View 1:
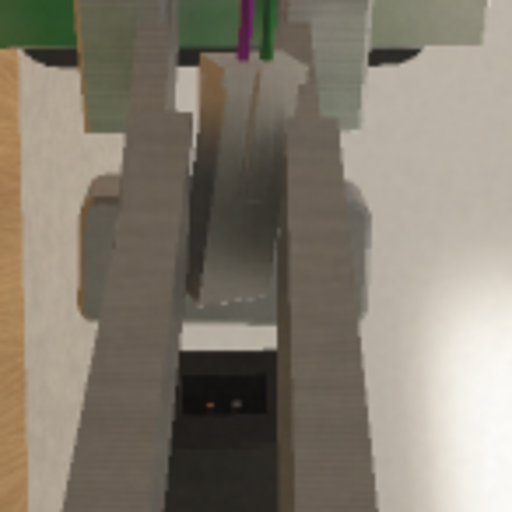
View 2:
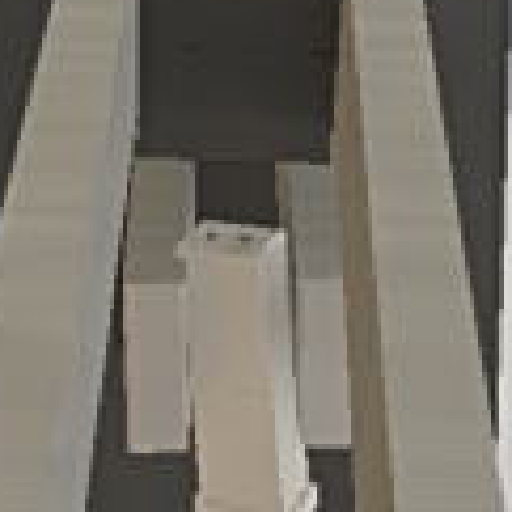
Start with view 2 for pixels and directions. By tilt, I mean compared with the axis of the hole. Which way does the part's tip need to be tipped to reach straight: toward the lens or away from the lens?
Toward the lens, by 12°.
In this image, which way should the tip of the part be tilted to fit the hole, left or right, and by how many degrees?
Right, 7 degrees
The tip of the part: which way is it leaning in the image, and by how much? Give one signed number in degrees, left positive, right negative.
7°
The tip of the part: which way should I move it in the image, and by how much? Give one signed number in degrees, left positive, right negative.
-7°
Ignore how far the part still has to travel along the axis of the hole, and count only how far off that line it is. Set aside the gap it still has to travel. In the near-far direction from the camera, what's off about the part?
It's too near the camera.
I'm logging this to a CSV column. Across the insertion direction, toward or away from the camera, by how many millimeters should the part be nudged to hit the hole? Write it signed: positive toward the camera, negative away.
-8.7
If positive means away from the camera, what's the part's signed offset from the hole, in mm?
-8.7 mm
